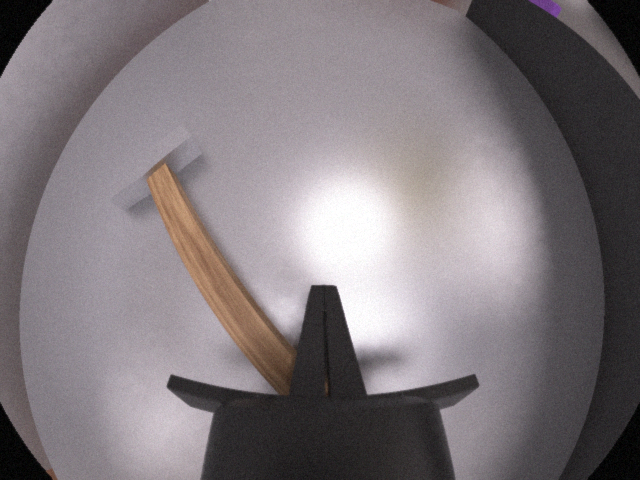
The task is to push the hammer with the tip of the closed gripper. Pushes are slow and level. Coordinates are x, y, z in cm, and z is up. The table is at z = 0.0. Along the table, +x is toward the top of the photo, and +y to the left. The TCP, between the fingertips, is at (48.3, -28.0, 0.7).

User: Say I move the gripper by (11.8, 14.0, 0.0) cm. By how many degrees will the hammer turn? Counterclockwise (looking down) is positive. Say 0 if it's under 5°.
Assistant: 45

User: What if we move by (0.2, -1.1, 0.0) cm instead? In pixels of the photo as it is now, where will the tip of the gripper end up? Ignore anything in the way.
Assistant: (343, 283)

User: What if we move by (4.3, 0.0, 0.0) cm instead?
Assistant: (323, 211)

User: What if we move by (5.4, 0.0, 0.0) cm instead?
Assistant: (323, 194)
